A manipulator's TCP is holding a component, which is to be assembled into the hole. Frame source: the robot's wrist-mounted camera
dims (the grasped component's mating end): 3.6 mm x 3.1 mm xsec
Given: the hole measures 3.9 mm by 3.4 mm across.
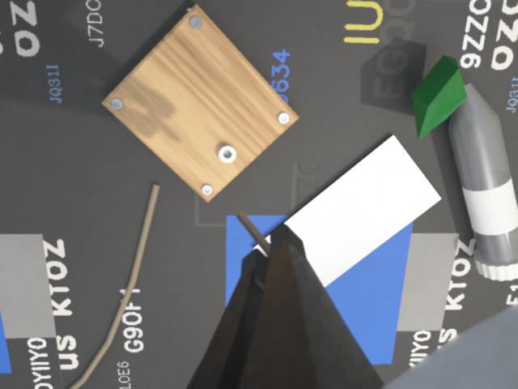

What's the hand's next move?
Tilt the component's back end 17 degrees to the left and 4 degrees nearer to the camera, pivoting on its tip. Move the component 4.0 mm to the left and 9.9 mm nearer to the camera. Then guide it straight in.
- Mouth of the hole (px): (227, 154)
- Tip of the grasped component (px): (240, 215)
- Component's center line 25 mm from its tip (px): (265, 245)
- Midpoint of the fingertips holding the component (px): (272, 250)
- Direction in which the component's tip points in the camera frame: [-0.36, -0.37, 0.86]
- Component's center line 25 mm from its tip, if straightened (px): (242, 243)
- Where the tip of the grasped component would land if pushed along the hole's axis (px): (236, 173)
